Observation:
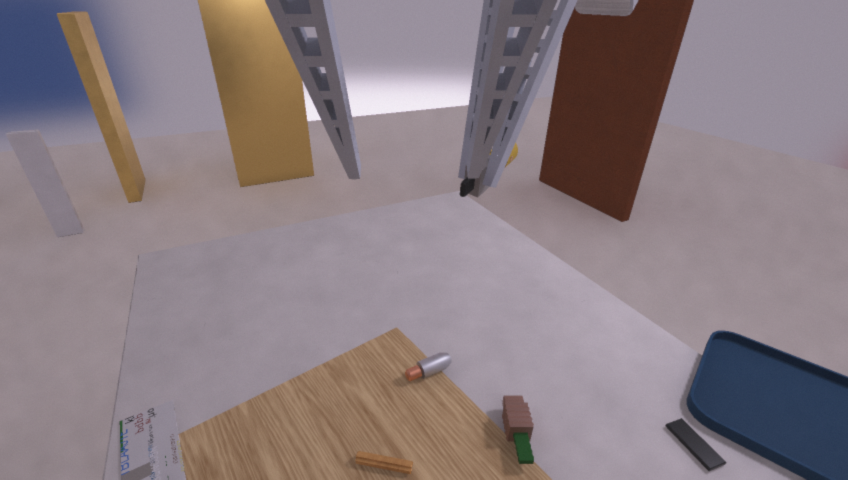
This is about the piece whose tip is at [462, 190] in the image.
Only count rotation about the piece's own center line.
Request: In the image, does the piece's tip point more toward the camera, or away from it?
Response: Toward
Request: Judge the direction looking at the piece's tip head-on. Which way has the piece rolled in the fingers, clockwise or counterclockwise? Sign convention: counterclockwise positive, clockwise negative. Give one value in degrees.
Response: -6.2
